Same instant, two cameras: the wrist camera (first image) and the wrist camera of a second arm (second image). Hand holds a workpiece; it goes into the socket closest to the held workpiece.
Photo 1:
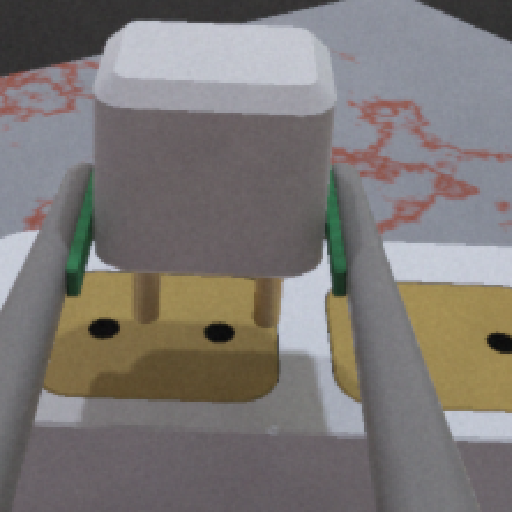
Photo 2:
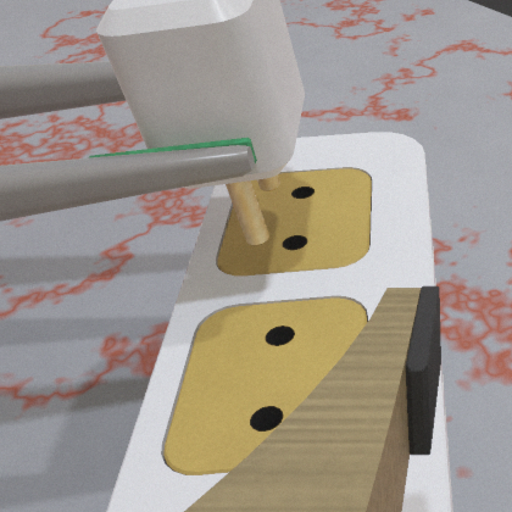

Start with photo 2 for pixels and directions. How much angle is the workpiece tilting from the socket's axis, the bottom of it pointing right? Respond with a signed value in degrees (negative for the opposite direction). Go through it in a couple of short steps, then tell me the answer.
Bottom at (264, 212)
30 mm back along its center line: (217, 73)
If it were straight, that would be at (229, 72)
The difference has a component of 12.3 px left
At about 5.88 px/mm, that's 12.3 / 5.88 = 2.1 mm
Its top leans asin(2.1 / 30) = 4° that way, so its bottom points right
=> 4

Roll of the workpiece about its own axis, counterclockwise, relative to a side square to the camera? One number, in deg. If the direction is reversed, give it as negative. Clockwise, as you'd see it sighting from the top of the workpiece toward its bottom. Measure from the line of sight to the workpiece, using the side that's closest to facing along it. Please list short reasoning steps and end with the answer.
Across its bottom, its midline runs from (254, 213) to (275, 210)
Square to the camera, that would run from (254, 215) to (275, 209)
So it's rolled about 17° clockwise
=> -17

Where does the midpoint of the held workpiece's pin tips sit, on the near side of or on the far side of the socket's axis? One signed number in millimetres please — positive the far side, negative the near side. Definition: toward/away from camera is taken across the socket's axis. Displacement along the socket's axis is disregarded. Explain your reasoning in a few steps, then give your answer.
Photo 2: bottom at (264, 212), socket at (299, 216)
Photo 1: bottom at (206, 318), socket at (161, 330)
Let g be the gap along the axis, d the offset away from photo 2's camera, and s the offset to the right in photo 2
s ≈ -6.5 mm
In photo 2 it looks 2.1 mm out along the axis: 0.84 g + 0.55 d + 0.01 s = 2.1
In photo 1 it looks 7.0 mm across the axis (right is positive): -0.99 d - 0.16 s = 7.0
Solving: g = 6.5 mm, d = -6.0 mm
=> -6.0
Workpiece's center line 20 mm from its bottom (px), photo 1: (210, 212)
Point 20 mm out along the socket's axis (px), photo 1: (164, 224)
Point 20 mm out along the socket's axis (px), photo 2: (281, 133)
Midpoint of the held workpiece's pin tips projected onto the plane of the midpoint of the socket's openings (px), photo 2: (271, 238)
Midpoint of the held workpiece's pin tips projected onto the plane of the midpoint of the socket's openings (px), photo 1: (205, 353)

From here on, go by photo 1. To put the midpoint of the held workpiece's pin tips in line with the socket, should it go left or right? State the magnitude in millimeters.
7.1 mm left
